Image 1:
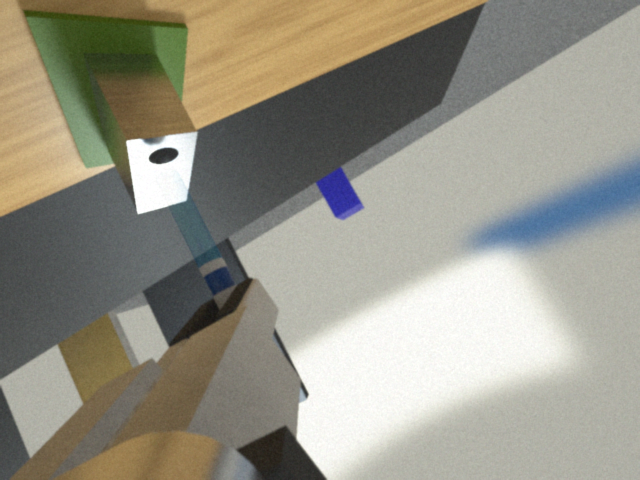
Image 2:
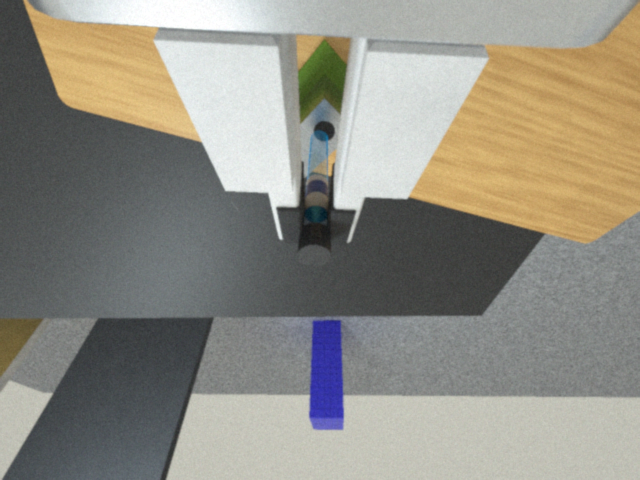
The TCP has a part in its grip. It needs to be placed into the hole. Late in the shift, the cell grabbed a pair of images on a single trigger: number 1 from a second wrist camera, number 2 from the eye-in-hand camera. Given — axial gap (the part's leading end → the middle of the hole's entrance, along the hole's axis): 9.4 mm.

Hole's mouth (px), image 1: (163, 156)
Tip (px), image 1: (166, 175)
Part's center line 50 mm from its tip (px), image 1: (212, 265)
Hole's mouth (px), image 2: (324, 131)
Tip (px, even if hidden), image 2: (319, 138)
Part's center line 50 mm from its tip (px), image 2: (317, 184)
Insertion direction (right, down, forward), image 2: [0.02, -0.74, 0.68]
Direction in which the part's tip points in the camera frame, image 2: [0.02, -0.74, 0.68]
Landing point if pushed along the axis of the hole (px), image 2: (319, 131)
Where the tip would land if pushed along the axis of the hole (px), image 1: (158, 159)
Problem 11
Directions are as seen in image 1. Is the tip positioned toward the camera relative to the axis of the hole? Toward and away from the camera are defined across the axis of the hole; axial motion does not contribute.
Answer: No
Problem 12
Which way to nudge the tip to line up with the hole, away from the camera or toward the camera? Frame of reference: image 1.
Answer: Toward
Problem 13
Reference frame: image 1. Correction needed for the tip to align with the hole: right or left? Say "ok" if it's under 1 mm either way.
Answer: Right
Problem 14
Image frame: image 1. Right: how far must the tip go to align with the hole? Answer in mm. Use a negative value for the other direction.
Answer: 2.9
